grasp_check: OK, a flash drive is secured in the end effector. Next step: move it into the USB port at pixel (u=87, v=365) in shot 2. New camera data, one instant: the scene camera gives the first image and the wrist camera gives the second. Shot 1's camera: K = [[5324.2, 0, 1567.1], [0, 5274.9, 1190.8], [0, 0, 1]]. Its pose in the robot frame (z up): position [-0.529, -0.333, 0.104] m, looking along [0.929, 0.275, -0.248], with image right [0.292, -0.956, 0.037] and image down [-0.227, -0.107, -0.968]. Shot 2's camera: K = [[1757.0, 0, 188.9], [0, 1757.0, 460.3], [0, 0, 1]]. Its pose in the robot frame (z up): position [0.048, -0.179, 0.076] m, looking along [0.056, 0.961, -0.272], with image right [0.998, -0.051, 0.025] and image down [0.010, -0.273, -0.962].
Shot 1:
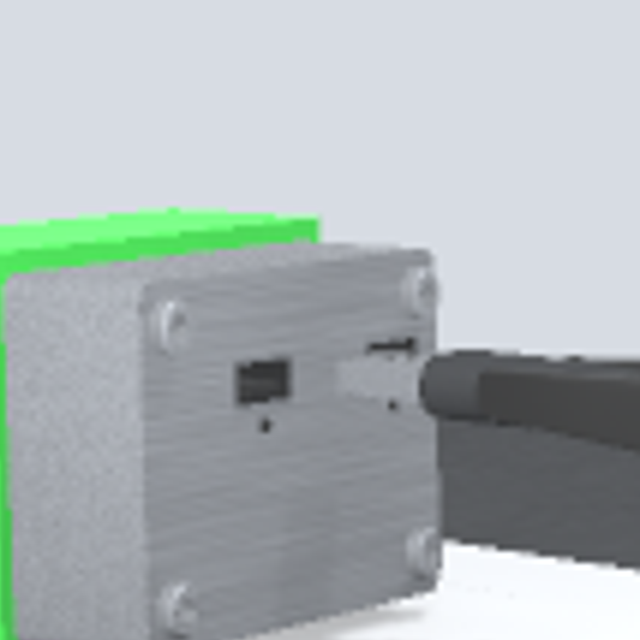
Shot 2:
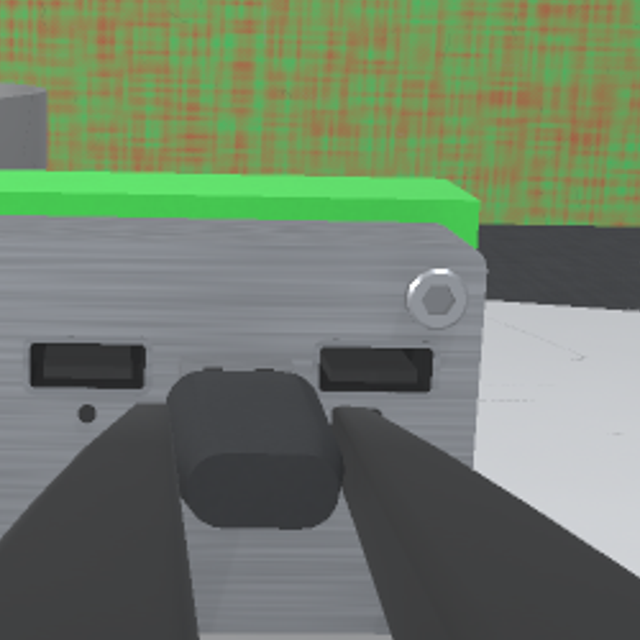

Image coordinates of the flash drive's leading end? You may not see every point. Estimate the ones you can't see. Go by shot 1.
[361, 372]

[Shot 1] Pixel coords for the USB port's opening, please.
[262, 381]

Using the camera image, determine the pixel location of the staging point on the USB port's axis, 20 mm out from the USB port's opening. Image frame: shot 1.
[410, 392]

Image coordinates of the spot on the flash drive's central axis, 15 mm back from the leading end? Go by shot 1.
[470, 385]

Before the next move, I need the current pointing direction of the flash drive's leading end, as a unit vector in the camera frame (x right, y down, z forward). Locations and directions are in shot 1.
[-0.95, -0.14, 0.27]

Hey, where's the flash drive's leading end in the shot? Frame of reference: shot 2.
[234, 376]

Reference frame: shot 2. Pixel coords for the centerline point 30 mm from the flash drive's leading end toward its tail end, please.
[256, 464]

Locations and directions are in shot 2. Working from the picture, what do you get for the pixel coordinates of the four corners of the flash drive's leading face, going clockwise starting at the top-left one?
[178, 355], [291, 357], [289, 398], [177, 396]

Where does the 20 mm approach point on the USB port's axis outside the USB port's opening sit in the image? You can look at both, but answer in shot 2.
[86, 411]

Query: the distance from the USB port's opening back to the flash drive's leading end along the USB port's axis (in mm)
4.7 mm

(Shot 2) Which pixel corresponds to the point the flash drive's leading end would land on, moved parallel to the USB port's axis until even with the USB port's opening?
[231, 366]

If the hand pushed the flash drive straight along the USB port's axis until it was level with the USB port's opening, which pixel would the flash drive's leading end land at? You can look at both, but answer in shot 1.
[328, 370]

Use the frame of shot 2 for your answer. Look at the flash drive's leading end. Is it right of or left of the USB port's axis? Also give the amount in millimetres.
right, 15.6 mm

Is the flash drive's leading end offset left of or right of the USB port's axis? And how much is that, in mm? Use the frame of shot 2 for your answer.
right, 15.6 mm

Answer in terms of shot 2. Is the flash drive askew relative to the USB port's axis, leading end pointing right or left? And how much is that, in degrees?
right, 1 deg

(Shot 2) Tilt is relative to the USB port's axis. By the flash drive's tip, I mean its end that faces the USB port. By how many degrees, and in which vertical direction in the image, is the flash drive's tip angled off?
2° up

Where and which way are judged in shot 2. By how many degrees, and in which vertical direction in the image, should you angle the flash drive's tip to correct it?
2° down
